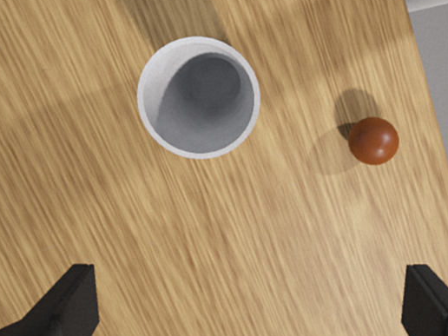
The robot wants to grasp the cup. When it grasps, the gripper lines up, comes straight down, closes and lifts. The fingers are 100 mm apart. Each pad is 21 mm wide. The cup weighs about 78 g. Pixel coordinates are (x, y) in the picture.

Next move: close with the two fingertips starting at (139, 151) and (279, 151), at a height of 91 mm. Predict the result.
It slips out as the fingers close.
